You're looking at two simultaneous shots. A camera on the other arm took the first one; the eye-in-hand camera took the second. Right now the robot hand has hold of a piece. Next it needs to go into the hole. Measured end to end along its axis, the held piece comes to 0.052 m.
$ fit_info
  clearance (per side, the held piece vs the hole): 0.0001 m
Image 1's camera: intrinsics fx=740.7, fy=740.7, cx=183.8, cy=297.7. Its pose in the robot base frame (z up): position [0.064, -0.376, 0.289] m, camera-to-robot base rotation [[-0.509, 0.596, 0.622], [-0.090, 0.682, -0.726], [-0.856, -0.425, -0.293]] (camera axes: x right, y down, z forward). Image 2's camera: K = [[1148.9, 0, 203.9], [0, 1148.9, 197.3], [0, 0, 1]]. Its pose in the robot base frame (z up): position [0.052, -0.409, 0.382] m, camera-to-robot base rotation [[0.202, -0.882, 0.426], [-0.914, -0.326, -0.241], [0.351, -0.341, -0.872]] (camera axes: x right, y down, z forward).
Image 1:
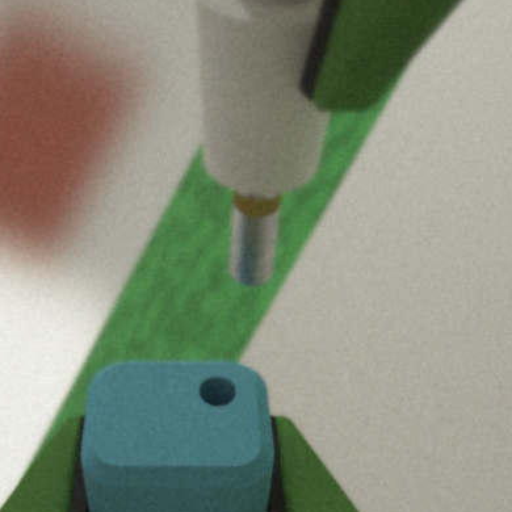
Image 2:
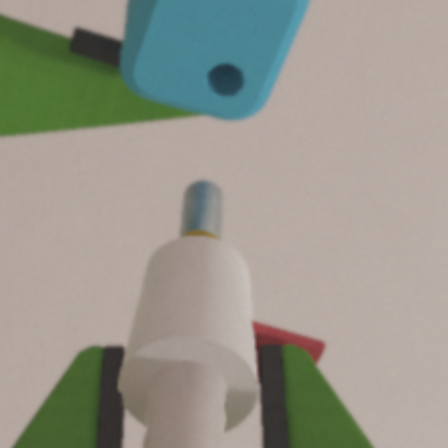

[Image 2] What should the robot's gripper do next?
Tilt the piece's tail end 3 deg right, pivoting on its tip. Move the piece 3.2 mm right and 2.1 mm closer to the camera. Then guide it straight in.
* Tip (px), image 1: [250, 271]
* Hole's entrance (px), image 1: [217, 391]
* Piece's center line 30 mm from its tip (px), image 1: [271, 34]
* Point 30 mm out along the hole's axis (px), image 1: [225, 226]
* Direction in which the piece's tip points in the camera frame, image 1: [0.00, 0.69, 0.72]
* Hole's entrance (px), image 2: [225, 80]
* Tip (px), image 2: [203, 196]
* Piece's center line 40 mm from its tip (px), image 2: [184, 431]
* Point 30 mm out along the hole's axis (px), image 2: [230, 205]
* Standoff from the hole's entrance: 24.9 mm
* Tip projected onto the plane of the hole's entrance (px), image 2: [202, 94]
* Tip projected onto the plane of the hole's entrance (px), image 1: [239, 403]
